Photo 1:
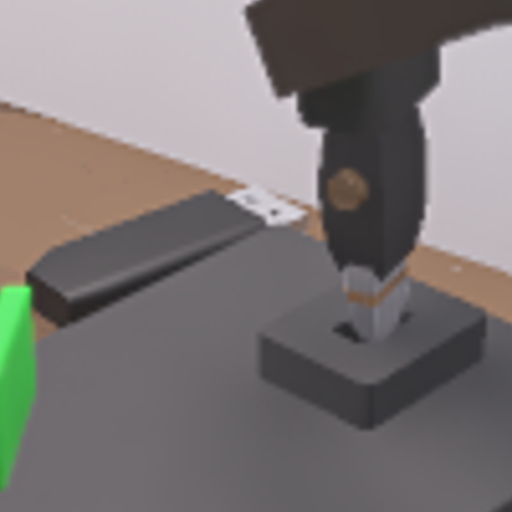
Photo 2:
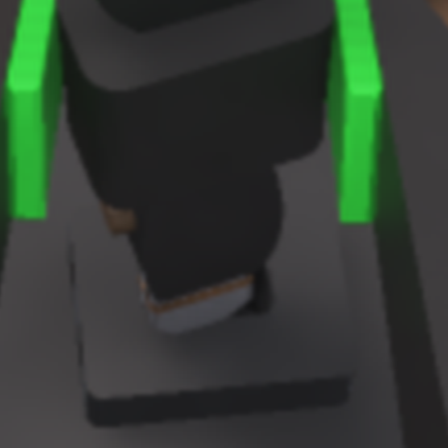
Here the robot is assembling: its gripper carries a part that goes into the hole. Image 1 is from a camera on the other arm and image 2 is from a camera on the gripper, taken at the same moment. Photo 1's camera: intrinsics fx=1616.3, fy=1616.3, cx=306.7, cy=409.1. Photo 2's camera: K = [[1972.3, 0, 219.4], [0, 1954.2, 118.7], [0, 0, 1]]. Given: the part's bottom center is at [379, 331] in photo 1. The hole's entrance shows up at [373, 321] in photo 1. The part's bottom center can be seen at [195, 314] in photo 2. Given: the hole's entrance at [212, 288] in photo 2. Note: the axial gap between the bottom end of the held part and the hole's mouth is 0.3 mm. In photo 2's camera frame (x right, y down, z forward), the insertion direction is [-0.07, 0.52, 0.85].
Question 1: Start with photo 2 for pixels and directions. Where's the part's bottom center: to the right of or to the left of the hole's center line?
Left
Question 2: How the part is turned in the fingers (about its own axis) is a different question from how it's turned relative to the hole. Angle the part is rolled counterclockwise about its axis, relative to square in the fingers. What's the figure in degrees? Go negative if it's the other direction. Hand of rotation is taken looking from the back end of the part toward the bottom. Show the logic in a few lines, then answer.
Across its bottom, its midline runs from [166, 323] to [224, 305]
Square in the fingers, that would run from [165, 314] to [225, 314]
So it's rolled about 21° counterclockwise
Answer: 21
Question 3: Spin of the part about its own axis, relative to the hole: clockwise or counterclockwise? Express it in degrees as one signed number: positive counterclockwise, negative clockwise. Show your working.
Across its bottom, its midline runs from [166, 323] to [224, 305]
Matched to the hole, that would run from [165, 317] to [225, 311]
So it's rolled about 13° counterclockwise
Answer: 13
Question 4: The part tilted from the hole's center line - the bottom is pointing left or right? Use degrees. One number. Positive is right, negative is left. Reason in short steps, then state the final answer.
Bottom at [195, 314]
30 mm back along its center line: [195, 139]
If it were straight, that would be at [218, 147]
The difference has a component of 24.6 px left
At about 12.95 px/mm, that's 24.6 / 12.95 = 1.9 mm
Its back end leans asin(1.9 / 30) = 4° that way, so its bottom points right
Answer: 4
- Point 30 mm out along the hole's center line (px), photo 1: [380, 105]
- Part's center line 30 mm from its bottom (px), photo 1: [371, 116]
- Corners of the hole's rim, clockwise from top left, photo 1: [330, 329], [383, 298], [416, 313], [363, 345]
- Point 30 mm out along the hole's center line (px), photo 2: [238, 119]
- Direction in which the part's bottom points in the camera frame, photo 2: [-0.01, 0.54, 0.84]
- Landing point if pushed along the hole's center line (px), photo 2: [195, 316]
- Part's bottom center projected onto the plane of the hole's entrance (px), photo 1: [379, 333]
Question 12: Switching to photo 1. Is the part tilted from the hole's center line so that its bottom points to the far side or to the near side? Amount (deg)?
Far side, 1°
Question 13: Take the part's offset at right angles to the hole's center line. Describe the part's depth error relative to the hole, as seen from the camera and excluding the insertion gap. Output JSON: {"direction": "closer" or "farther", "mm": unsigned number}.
{"direction": "closer", "mm": 3.1}
